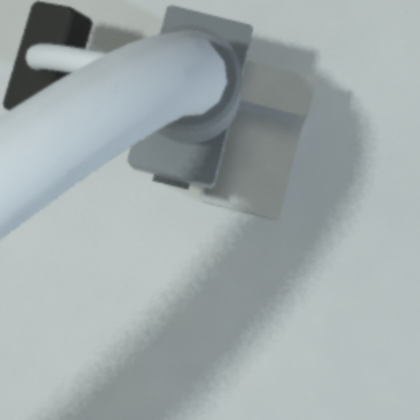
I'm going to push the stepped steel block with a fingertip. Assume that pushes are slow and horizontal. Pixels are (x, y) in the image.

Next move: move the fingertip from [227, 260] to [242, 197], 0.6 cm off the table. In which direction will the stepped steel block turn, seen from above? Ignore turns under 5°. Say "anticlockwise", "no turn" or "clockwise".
no turn
